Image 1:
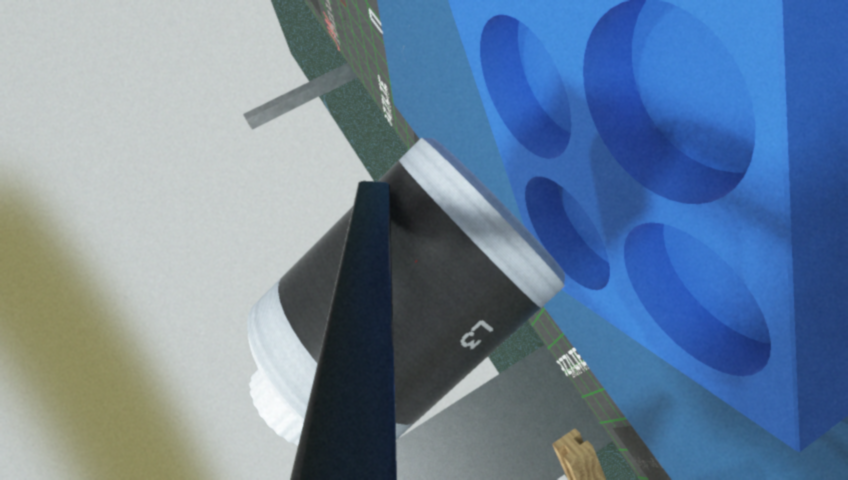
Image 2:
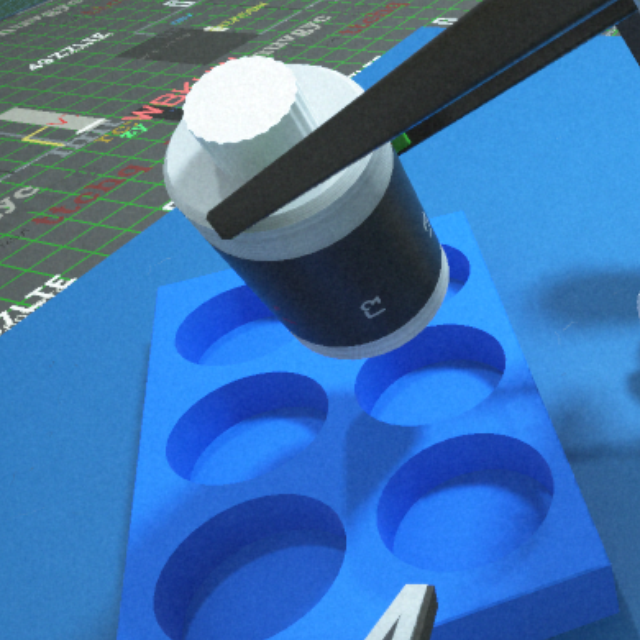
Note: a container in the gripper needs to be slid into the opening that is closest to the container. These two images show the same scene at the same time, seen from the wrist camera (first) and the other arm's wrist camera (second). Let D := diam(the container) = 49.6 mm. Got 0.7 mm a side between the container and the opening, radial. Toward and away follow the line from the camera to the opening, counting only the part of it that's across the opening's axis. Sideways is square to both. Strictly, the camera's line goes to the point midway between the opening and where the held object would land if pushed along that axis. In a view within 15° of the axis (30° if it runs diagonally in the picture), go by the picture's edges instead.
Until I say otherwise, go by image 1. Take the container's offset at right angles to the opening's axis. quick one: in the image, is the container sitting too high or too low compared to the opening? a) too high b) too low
b

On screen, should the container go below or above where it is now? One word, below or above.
above

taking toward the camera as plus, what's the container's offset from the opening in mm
-11 mm

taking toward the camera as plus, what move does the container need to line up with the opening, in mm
+11 mm

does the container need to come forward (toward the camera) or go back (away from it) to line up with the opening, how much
forward, 11 mm

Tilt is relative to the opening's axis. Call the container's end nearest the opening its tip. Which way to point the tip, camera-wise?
Away from the camera.

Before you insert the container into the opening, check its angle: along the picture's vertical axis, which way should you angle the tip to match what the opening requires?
Down

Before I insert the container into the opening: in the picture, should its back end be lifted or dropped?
Lifted
